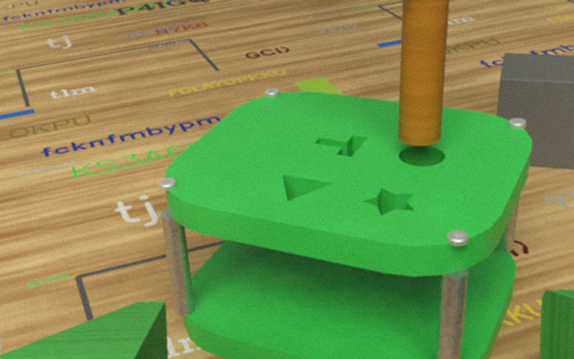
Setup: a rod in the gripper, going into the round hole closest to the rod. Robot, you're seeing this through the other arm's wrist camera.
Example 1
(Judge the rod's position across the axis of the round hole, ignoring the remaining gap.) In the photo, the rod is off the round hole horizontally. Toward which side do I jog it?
The right side

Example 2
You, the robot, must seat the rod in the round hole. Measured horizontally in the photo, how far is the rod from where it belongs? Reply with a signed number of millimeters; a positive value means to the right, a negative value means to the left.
-0.8 mm

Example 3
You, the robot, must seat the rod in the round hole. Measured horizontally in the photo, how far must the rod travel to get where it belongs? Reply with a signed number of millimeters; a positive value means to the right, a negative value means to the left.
+0.8 mm
